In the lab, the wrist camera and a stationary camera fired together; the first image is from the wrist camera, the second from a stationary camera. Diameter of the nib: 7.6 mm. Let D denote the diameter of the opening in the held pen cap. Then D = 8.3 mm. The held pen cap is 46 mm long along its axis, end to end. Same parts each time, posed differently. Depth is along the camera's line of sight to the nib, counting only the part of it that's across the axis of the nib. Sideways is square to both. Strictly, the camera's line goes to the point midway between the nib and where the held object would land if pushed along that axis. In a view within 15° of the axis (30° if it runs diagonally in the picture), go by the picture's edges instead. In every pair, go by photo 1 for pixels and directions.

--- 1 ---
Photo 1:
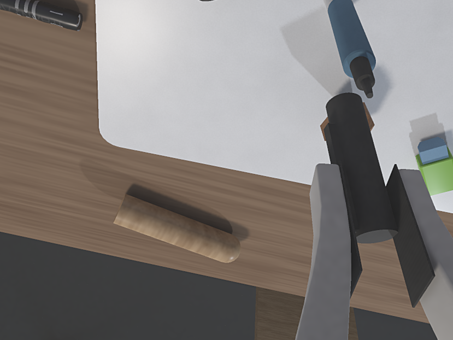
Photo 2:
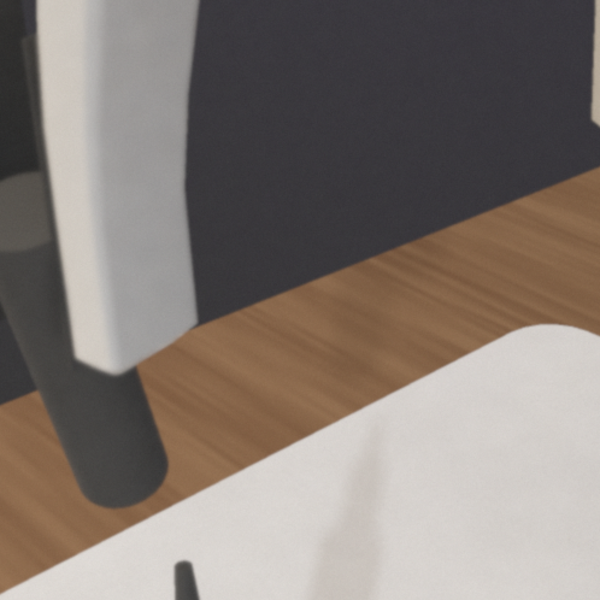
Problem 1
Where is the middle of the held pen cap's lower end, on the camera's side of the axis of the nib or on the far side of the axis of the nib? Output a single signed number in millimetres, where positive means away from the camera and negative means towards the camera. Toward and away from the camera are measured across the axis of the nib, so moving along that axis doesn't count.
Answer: -6.5
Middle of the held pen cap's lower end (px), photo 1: [343, 103]
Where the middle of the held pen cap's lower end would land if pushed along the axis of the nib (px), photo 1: [340, 89]
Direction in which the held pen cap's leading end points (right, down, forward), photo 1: [-0.07, -0.88, 0.48]
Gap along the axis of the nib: 9.0 mm

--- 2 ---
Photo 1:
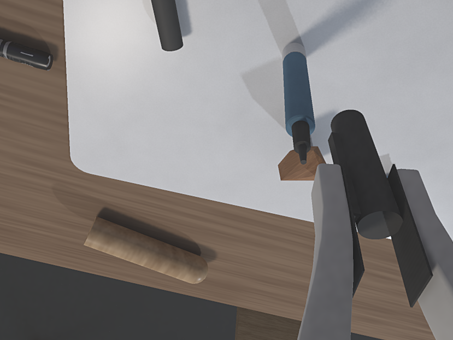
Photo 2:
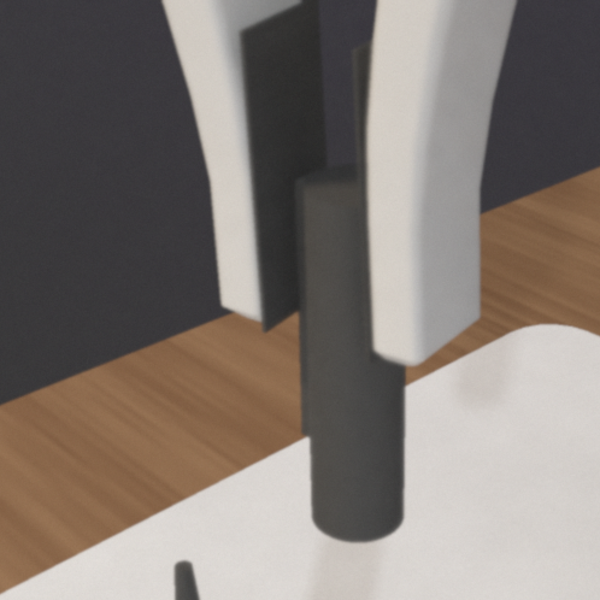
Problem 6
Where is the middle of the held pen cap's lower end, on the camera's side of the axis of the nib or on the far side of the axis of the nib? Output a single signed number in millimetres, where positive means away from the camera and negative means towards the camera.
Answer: -15.4
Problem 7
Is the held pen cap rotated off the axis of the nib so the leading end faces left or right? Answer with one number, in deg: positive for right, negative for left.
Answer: -2
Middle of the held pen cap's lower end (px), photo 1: [347, 123]
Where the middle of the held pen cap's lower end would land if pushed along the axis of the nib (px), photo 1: [347, 122]
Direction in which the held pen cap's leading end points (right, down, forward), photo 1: [0.03, -0.67, 0.74]
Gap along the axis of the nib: 0.4 mm
